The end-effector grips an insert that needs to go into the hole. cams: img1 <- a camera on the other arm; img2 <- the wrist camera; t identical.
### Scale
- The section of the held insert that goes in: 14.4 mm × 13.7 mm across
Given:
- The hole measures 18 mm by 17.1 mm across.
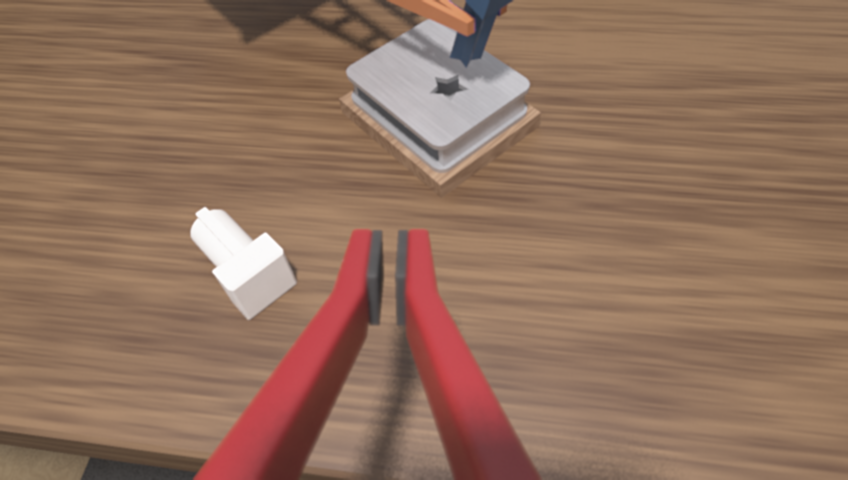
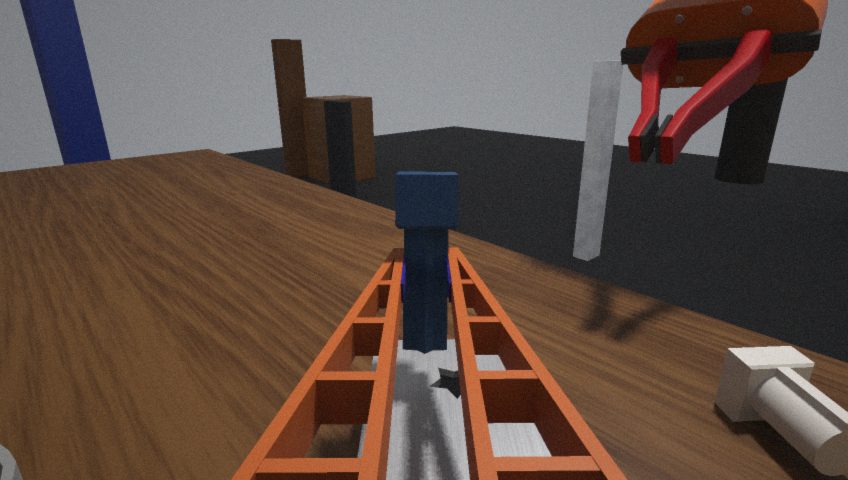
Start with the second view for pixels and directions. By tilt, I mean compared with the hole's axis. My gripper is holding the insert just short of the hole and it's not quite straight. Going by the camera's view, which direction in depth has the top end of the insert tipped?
Away from the camera
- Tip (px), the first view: (464,53)
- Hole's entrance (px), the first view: (448,86)
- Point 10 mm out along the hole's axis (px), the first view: (447,69)
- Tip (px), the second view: (424,348)
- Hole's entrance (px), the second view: (455,380)
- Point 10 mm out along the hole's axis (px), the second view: (455,355)
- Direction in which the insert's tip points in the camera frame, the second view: [-0.01, 1.00, 0.02]
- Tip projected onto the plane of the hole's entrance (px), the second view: (425,380)
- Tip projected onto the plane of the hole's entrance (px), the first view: (465,76)
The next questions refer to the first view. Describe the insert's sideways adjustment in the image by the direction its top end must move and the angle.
Left, 11°
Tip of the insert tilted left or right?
Left
